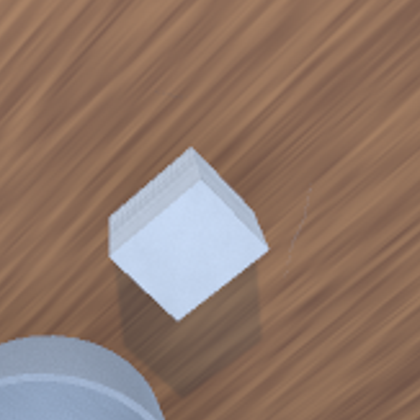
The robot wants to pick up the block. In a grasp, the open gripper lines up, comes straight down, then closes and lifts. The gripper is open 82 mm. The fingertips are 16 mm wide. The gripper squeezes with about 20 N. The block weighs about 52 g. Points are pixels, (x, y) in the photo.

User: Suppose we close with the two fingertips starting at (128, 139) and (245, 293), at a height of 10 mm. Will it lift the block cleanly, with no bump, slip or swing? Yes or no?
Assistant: Yes
